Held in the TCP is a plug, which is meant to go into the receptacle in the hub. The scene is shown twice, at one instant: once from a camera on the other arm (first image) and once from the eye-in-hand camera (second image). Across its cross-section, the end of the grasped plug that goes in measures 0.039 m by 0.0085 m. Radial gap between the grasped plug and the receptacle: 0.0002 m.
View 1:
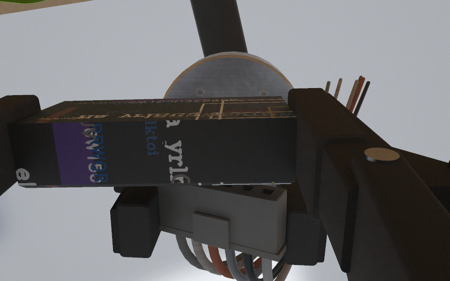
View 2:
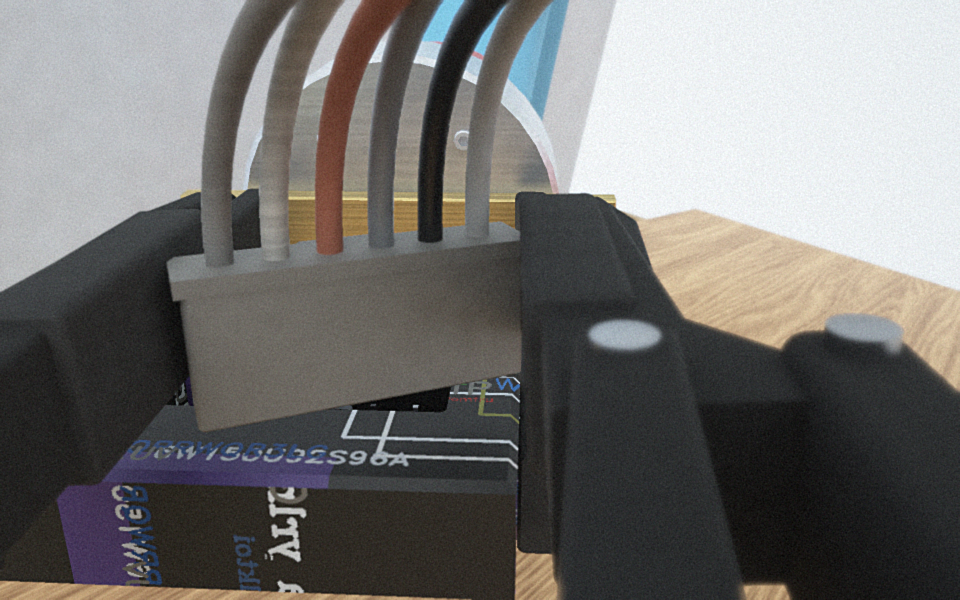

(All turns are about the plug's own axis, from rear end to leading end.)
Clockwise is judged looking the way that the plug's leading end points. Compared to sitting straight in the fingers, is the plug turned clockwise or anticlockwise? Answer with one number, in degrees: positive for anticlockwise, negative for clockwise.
+25
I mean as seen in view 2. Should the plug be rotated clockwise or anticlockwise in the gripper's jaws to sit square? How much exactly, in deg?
25° clockwise
